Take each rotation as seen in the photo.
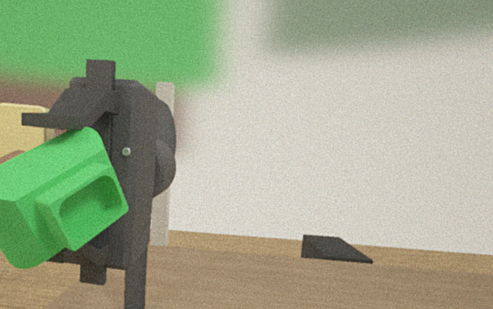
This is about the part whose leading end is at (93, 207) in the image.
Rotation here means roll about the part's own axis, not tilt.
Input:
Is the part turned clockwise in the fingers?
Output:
no

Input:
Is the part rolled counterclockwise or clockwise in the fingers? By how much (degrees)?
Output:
28° counterclockwise
